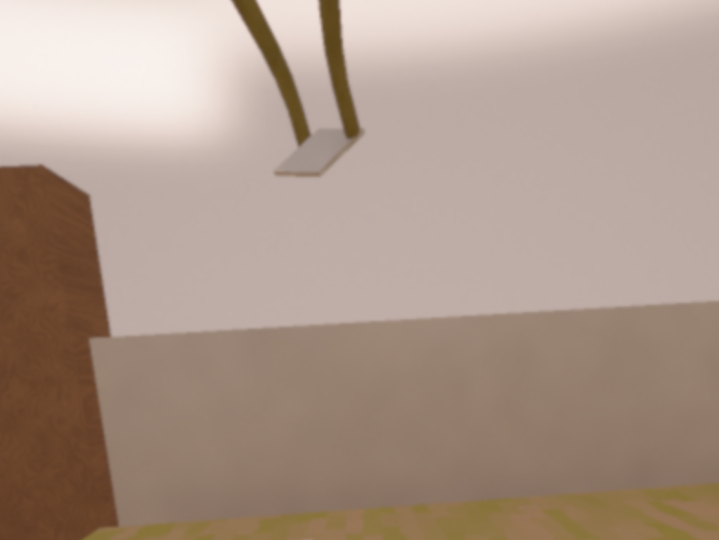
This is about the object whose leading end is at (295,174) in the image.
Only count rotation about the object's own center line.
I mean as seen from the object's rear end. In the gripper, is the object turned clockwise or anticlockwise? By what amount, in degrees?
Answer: 15.2 degrees anticlockwise
